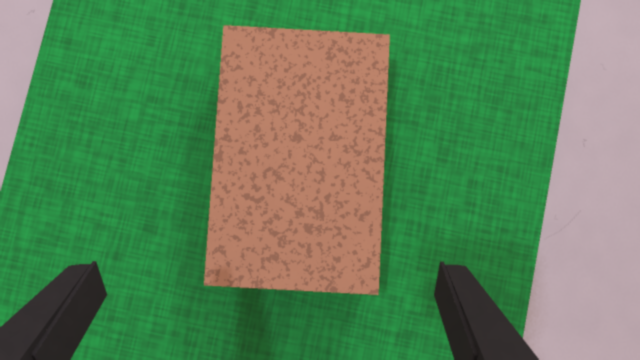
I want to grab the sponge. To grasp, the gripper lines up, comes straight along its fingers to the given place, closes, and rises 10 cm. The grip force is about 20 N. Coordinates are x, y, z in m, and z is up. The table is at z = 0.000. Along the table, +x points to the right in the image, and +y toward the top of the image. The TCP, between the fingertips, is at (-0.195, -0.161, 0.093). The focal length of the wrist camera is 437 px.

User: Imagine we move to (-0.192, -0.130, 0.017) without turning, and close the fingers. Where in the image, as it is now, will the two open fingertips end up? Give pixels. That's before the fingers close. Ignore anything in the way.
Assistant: (209, 168) and (390, 169)

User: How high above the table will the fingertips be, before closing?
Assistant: 0.017 m

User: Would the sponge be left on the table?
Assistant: No
